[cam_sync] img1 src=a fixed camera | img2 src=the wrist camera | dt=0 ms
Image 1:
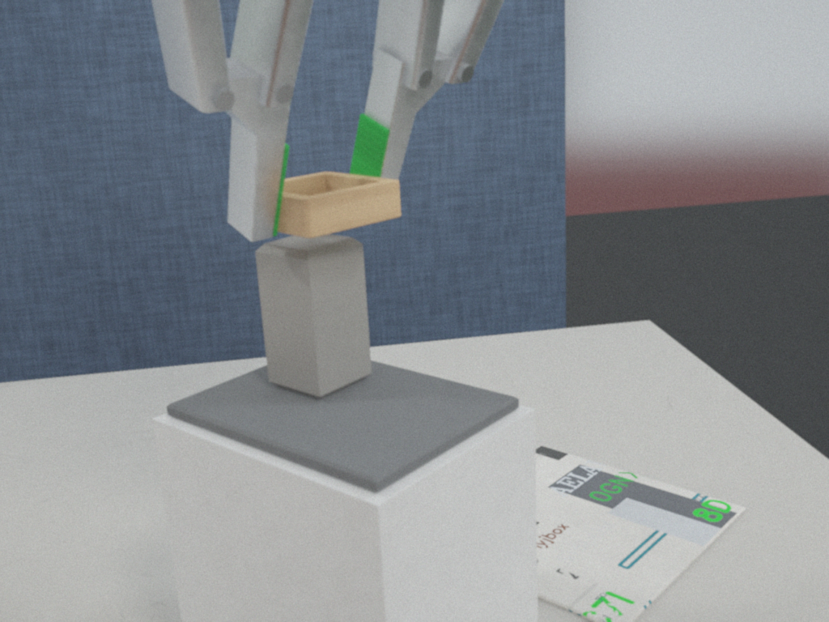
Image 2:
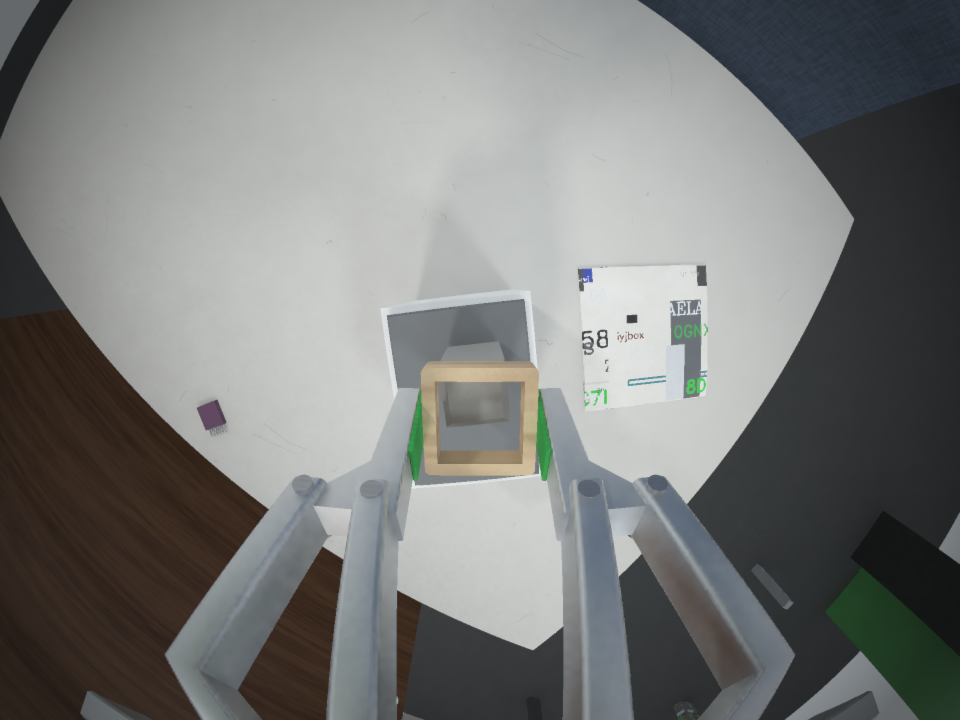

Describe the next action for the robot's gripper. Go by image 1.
Roll the held object 6 deg anticlockwise, as seen from its back end. Move the held object 3.5 mm to the left and 2.1 mm away from the viewer. Then slide it straight on.
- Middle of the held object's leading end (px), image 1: x=320, y=220
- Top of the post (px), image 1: x=308, y=240
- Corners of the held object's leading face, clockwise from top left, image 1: x=237, y=224, x=329, y=204, x=403, y=216, x=309, y=239
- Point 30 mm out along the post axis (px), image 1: x=298, y=122
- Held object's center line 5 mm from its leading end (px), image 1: x=318, y=200
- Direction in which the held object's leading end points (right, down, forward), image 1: [0.05, 0.95, 0.30]
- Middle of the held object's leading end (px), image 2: x=479, y=413
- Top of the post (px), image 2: x=474, y=395
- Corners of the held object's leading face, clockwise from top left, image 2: x=425, y=361, x=534, y=361, x=530, y=460, x=429, y=460
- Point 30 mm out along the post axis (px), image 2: x=472, y=432
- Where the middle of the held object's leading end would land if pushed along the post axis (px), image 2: x=479, y=407
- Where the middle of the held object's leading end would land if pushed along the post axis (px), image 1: x=322, y=241

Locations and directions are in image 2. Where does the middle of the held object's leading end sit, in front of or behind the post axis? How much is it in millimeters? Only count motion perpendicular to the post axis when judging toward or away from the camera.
3.7 mm behind

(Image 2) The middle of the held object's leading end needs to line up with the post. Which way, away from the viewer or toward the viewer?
Toward
